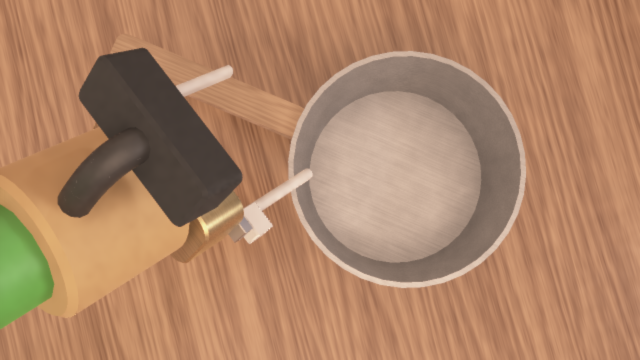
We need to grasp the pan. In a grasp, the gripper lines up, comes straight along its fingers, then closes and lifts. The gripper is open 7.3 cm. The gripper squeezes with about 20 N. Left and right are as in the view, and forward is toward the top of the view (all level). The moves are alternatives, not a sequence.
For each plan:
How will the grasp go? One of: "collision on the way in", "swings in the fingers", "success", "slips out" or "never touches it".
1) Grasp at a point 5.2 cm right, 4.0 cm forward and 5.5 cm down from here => swings in the fingers
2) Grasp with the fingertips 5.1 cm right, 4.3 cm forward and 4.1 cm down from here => slips out
